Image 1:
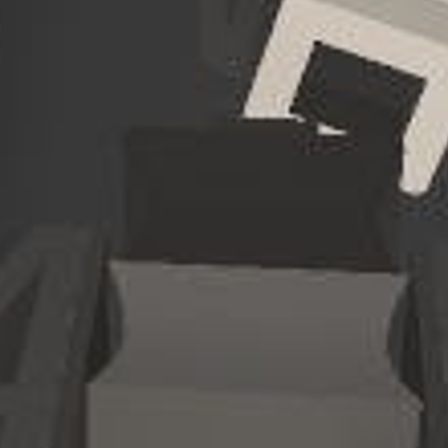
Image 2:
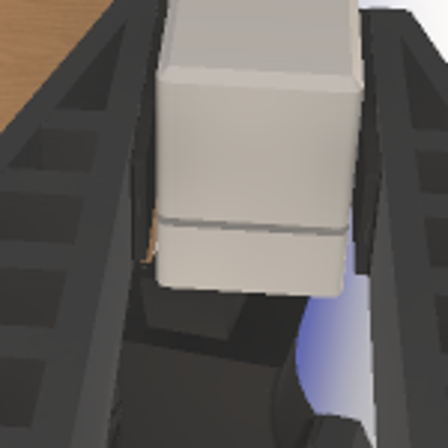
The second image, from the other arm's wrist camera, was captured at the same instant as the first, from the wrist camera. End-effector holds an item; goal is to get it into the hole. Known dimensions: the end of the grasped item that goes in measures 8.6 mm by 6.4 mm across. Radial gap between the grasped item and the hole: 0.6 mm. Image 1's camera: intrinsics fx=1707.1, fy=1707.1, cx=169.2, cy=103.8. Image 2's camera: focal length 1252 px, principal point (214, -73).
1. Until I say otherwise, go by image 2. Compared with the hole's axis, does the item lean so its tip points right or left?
left
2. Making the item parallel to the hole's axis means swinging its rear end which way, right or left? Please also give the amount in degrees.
7° left
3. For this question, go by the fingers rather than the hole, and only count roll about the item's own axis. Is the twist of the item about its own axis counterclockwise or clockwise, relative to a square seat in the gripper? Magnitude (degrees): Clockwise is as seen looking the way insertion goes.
0°
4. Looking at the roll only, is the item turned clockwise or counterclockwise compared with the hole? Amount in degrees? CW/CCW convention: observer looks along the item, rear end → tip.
15° counterclockwise
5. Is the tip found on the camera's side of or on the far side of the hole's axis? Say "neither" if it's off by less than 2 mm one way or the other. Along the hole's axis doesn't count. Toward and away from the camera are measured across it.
far side
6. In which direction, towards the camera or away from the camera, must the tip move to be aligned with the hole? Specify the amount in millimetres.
3.4 mm towards
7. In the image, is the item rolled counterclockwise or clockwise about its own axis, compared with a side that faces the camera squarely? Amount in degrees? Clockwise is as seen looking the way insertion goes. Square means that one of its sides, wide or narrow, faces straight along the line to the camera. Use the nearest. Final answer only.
26° counterclockwise
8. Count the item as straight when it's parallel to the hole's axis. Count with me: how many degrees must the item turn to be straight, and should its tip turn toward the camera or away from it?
4 degrees, toward the camera.
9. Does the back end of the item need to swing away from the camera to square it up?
Yes
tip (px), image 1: (263, 150)
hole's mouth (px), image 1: (357, 96)
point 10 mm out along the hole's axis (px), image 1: (341, 160)
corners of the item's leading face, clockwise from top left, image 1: (213, 115), (315, 119), (312, 183), (211, 179)
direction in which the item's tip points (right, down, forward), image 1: [0.07, -0.50, 0.87]
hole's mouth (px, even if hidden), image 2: (252, 234)
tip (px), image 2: (190, 262)
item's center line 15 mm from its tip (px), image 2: (207, 372)
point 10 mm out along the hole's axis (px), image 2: (248, 309)
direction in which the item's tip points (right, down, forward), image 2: [-0.11, -0.89, -0.44]
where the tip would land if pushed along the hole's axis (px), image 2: (191, 206)
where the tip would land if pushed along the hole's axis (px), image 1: (277, 103)
